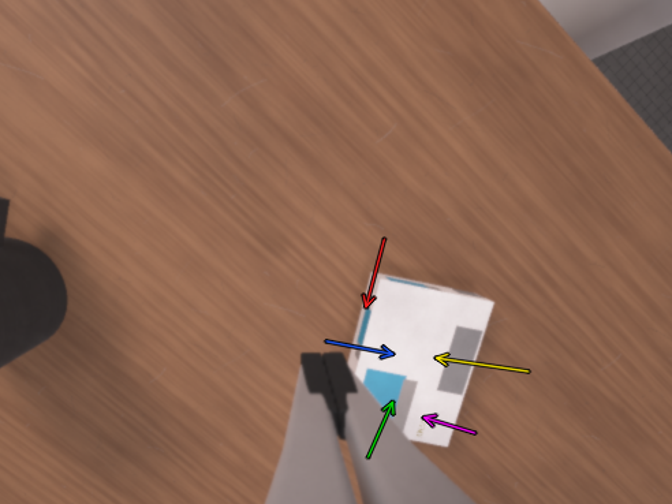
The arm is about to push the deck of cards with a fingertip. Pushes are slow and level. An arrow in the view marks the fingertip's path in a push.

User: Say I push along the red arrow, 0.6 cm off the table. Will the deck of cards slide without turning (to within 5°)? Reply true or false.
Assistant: false

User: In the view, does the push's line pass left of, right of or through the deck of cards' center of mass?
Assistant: Left of it

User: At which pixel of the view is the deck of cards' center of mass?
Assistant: [409, 359]

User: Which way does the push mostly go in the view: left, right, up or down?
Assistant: down

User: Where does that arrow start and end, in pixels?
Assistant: From [384, 238] to [366, 306]
